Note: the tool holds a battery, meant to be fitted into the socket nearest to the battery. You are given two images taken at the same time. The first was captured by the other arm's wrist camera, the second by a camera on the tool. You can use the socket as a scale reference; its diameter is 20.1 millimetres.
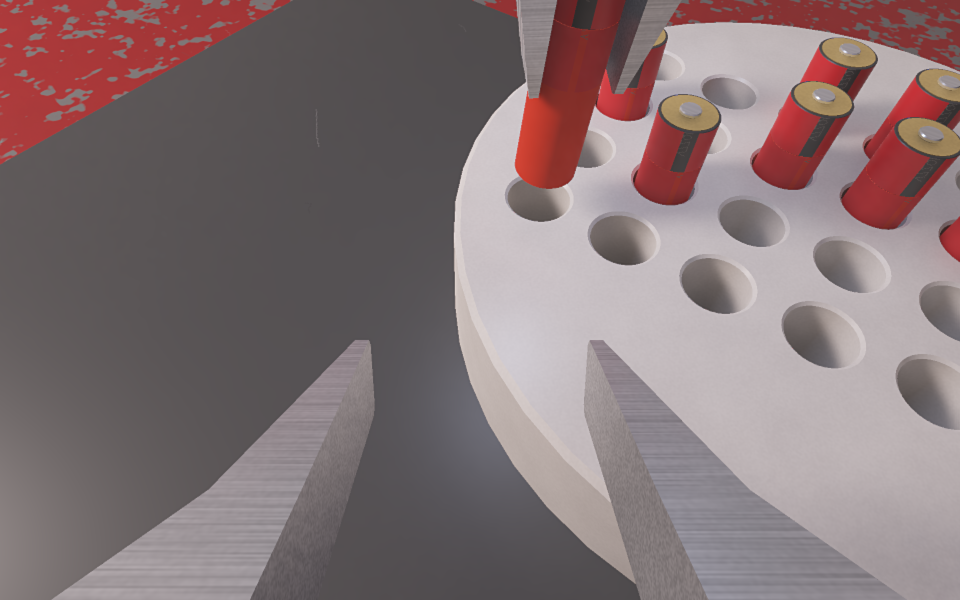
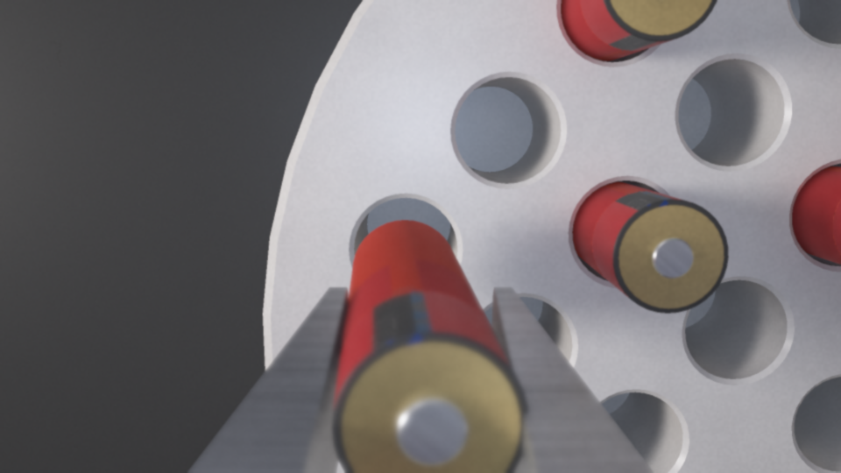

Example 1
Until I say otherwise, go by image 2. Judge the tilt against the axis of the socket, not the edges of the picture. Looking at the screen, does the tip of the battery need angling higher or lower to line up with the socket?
Lower
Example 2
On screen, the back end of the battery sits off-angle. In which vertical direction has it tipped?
Down
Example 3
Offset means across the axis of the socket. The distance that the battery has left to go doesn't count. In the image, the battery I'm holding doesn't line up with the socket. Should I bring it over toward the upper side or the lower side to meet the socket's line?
upper
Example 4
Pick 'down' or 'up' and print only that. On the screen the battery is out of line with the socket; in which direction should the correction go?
up
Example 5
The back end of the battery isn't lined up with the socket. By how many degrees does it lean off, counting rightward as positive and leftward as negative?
+3.4°
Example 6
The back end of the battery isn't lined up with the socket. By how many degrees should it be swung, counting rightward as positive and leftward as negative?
-3.4°
